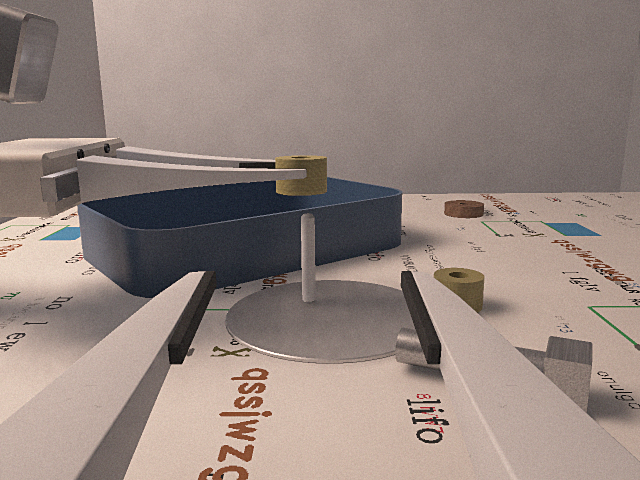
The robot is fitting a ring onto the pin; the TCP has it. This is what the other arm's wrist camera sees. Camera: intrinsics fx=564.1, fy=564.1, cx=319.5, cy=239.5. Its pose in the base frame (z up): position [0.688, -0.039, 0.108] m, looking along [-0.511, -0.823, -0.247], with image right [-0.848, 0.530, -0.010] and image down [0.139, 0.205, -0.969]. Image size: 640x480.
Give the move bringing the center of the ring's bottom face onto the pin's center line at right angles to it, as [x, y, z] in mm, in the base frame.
[-2.4, 1.6, 0.0]
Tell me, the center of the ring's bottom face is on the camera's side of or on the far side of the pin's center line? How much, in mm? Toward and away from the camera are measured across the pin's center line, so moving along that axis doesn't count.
Unclear from this view: probably between 8.0 mm to the camera's side and 3.0 mm to the far side. I'd look again from closer, or from another side.
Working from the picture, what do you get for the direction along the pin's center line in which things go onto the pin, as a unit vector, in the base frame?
[0.00, 0.00, -1.00]
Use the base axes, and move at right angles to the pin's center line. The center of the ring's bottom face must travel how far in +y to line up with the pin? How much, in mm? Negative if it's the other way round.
1.6
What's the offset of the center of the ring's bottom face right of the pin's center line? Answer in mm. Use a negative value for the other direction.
-2.9
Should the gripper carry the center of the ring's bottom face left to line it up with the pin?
No
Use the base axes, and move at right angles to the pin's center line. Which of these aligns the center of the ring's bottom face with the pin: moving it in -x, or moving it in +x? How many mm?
-x, 2.4 mm
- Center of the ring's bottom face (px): (301, 192)
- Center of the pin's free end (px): (307, 213)
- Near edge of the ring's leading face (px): (301, 195)
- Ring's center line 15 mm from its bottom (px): (301, 162)
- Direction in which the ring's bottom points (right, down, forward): [0.01, 0.97, 0.22]
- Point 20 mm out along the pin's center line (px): (307, 174)
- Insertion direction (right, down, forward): [0.01, 0.97, 0.25]
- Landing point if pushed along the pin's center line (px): (302, 213)
